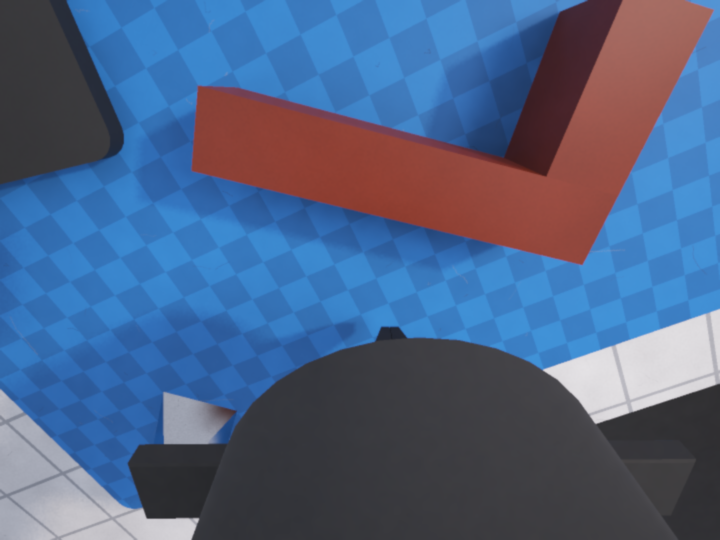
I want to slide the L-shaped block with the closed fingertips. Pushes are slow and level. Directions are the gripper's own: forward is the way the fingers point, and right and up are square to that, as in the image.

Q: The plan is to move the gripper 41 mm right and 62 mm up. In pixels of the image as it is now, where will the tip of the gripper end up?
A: [527, 156]

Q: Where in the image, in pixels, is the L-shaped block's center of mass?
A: [451, 152]

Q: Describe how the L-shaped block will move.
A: It slides, and turns counterclockwise by about 25° (seen from above).

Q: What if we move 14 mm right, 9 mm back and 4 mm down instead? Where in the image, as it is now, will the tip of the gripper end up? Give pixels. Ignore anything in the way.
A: [431, 355]

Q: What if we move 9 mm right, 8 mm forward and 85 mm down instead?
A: [404, 474]
